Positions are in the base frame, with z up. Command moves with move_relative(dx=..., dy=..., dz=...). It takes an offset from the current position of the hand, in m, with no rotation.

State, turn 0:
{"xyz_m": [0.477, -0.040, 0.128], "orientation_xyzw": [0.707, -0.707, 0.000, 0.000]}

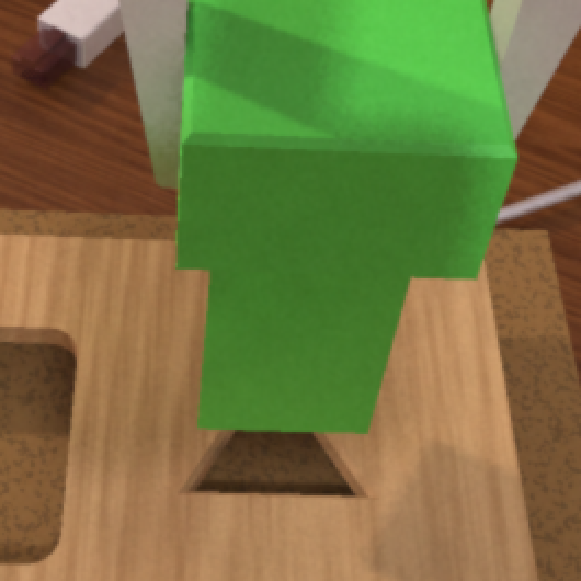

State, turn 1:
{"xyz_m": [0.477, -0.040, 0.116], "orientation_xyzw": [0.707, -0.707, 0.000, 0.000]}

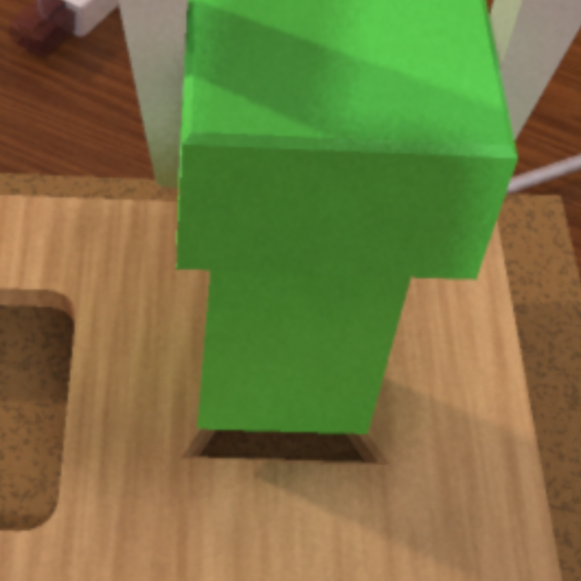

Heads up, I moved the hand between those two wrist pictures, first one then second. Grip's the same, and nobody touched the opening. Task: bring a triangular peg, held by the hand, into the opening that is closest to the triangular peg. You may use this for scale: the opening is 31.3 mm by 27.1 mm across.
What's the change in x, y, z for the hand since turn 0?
[0.000, 0.000, -0.012]
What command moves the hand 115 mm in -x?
move_relative(dx=-0.115, dy=0.000, dz=0.000)
